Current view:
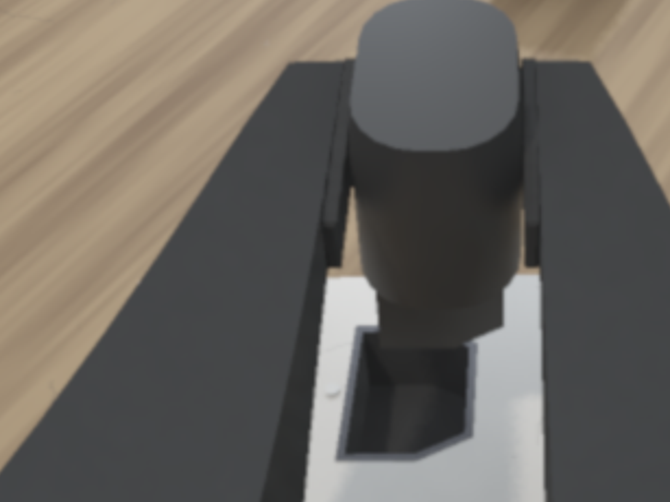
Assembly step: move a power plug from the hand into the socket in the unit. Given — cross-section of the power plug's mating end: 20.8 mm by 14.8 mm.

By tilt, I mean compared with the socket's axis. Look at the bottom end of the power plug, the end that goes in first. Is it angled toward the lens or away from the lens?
away
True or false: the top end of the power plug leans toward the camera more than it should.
True
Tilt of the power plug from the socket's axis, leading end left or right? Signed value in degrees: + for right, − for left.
-1
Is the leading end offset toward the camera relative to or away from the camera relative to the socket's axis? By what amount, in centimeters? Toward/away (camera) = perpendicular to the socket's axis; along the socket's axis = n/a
toward, 0.14 cm
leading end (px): (445, 281)
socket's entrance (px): (410, 389)
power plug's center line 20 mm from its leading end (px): (440, 168)
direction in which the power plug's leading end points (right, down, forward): [-0.01, 0.79, 0.62]
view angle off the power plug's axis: 40°
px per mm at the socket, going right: 7.5
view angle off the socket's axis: 42°
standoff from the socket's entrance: 2.01 cm
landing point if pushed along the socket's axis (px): (453, 392)
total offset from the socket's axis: 0.59 cm
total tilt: 7°
